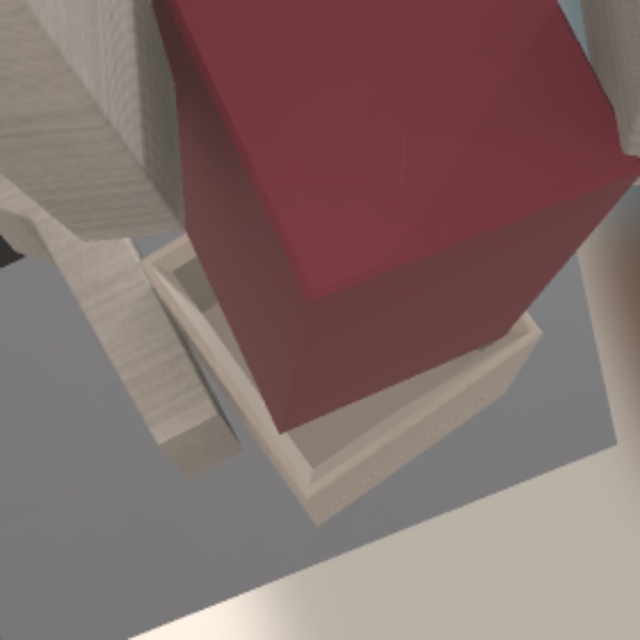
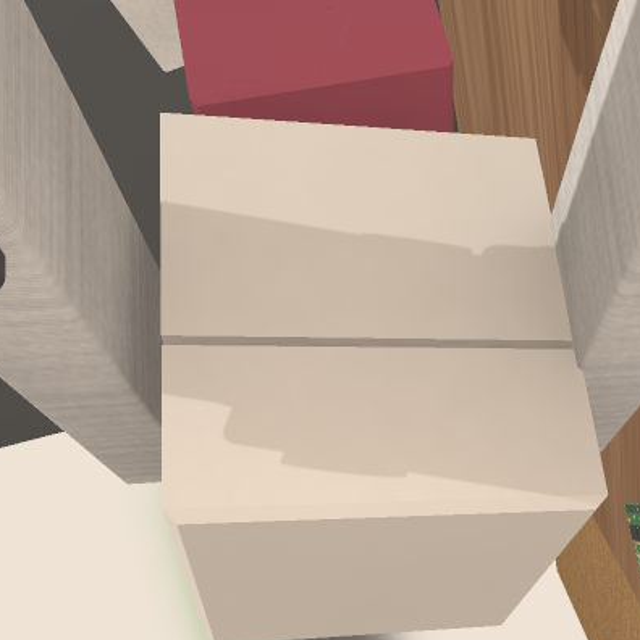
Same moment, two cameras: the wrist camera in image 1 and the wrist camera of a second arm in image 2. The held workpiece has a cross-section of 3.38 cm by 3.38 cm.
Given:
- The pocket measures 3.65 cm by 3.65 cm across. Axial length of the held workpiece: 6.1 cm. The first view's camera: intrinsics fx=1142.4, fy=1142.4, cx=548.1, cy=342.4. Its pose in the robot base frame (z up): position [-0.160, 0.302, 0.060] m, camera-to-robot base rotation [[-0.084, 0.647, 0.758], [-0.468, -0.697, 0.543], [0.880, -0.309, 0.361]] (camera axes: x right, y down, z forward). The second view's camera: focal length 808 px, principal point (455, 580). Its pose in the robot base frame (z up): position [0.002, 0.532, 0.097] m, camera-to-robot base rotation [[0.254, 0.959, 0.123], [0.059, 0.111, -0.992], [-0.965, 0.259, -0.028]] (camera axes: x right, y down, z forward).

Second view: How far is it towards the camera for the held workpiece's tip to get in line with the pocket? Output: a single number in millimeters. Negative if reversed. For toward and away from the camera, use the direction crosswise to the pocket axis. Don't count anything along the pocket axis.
0

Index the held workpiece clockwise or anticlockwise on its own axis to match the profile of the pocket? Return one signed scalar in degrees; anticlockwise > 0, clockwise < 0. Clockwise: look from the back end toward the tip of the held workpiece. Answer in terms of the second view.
10

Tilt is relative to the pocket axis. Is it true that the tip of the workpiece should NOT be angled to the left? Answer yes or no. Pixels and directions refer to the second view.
no

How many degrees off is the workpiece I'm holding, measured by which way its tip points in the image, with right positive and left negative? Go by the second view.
6°

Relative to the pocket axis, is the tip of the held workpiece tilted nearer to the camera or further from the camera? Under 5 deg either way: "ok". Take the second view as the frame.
ok

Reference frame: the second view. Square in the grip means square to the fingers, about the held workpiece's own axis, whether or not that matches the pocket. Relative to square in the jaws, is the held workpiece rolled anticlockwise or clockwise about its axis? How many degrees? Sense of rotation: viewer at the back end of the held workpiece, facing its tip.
19 deg anticlockwise
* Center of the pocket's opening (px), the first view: (344, 298)
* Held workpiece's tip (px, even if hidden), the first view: (343, 277)
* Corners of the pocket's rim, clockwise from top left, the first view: (169, 267), (374, 141), (513, 327), (312, 467)
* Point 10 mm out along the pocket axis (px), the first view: (343, 279)
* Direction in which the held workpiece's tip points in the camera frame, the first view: [-0.26, 0.26, 0.93]
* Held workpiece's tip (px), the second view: (341, 188)
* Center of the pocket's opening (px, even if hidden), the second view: (345, 256)
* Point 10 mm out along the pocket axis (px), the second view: (339, 200)
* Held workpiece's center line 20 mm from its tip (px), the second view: (317, 91)
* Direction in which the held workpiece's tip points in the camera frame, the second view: [0.23, 0.91, -0.33]
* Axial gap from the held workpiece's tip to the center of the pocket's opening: 13 mm
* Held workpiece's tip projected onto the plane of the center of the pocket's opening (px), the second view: (348, 258)
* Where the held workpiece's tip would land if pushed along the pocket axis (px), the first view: (344, 301)

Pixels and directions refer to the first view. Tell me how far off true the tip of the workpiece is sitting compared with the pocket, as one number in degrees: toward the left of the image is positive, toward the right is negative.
6°

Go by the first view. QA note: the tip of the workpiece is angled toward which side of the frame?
Left
